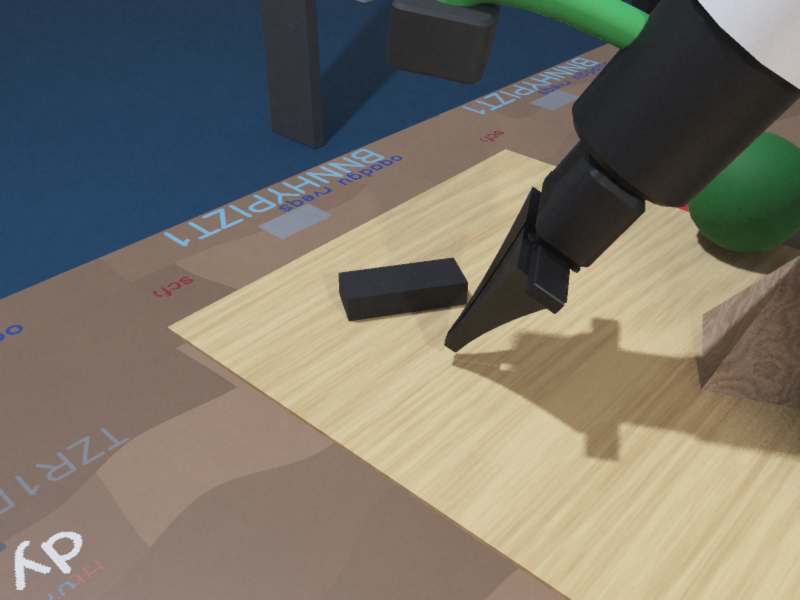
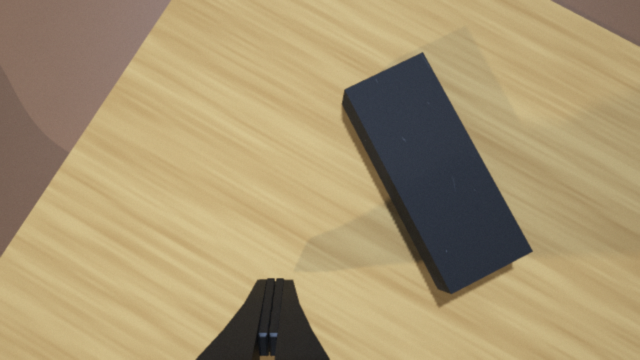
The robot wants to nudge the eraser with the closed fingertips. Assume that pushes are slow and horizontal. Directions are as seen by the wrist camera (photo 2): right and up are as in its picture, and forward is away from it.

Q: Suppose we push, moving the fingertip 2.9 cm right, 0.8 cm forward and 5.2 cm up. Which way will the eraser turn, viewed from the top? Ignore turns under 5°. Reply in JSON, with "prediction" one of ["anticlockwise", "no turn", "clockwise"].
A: {"prediction": "clockwise"}

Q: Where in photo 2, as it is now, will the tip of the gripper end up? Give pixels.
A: [384, 94]

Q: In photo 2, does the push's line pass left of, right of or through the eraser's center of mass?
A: Left of it
